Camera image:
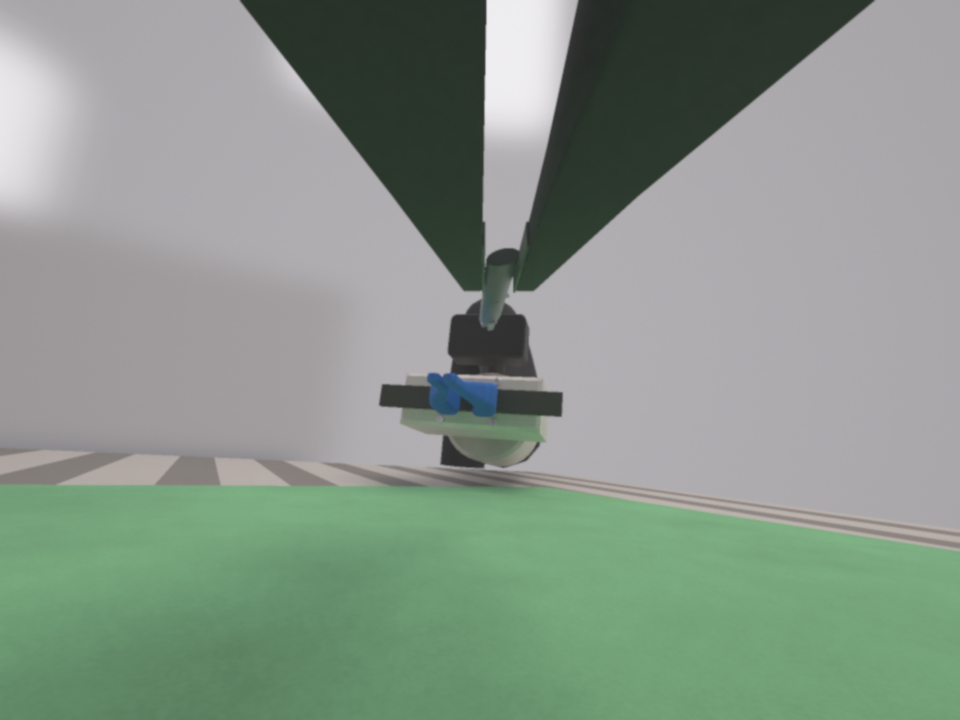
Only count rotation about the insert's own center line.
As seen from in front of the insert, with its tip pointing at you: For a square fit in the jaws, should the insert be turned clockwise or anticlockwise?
Anticlockwise

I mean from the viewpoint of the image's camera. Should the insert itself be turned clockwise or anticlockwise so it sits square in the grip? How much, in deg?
Clockwise, 15.7°

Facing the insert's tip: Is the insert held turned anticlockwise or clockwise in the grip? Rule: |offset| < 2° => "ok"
Clockwise

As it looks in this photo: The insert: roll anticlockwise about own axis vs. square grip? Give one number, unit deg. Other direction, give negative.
15.7
